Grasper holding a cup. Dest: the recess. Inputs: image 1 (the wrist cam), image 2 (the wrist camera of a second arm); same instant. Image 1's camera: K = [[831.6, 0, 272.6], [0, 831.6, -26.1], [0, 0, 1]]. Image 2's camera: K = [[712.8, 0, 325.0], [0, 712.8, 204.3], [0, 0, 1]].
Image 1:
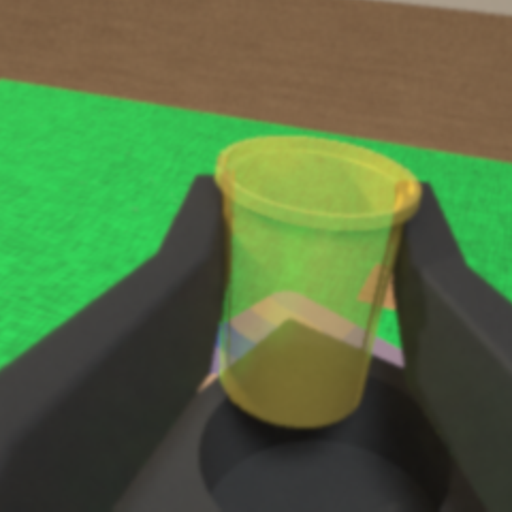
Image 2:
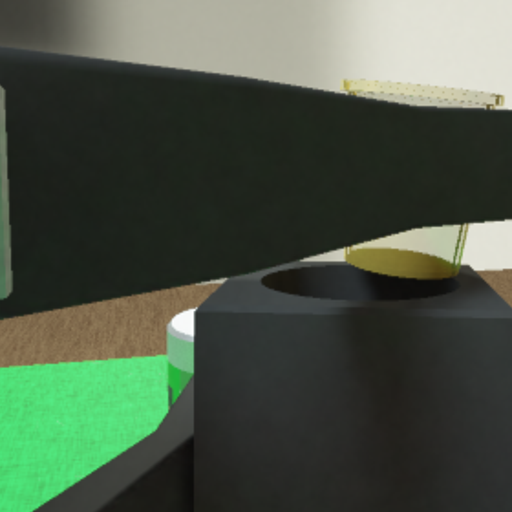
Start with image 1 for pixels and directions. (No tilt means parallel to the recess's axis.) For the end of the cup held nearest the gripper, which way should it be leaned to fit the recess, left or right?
left
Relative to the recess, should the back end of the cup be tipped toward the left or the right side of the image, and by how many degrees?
Toward the left side, 6 degrees
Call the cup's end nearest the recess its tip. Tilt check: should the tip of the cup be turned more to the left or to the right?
right
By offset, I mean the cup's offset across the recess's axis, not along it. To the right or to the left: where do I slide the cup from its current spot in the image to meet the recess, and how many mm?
To the right, 5 mm
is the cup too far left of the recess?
yes
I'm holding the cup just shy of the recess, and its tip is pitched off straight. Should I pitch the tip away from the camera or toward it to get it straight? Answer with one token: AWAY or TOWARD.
AWAY
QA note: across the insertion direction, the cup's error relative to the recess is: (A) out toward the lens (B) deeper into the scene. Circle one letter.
B
